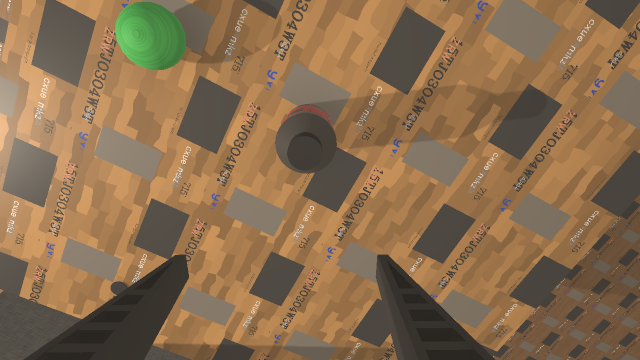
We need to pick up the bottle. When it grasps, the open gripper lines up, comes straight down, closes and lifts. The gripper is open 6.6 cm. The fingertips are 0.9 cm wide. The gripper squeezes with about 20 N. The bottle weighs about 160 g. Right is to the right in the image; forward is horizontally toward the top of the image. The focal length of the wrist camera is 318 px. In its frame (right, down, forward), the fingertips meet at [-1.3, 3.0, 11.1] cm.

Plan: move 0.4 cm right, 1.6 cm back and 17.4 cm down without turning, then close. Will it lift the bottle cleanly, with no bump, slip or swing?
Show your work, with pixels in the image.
Open fingertips: [269, 168] and [344, 168]
Their height above the table: 9.1 cm
Way in: clear.
The fingers overlap it by 0.5 cm from their tips.
They meet a corner or a slope.
That's too steep for friction to hold.
Answer: No.
